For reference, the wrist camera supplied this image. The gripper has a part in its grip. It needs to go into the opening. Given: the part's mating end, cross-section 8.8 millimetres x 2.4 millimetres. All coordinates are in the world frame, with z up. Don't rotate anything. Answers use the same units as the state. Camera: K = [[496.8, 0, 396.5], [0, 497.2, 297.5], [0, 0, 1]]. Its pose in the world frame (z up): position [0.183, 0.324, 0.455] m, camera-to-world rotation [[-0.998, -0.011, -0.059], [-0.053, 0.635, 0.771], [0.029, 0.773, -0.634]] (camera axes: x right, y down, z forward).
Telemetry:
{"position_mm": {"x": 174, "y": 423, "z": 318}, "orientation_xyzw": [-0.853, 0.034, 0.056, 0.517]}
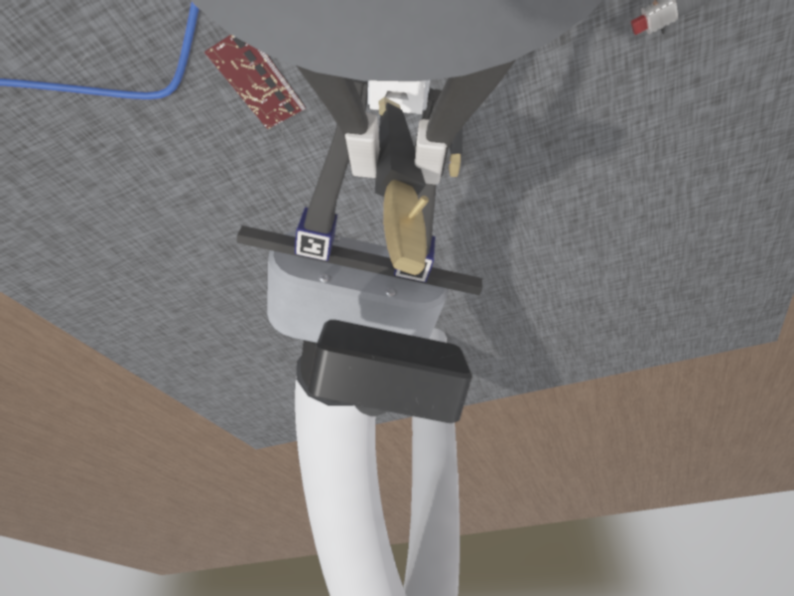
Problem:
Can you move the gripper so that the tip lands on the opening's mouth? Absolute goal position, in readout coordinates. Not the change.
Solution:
{"x": 172, "y": 424, "z": 310}

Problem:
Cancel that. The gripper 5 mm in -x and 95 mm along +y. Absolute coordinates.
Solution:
{"x": 169, "y": 518, "z": 318}
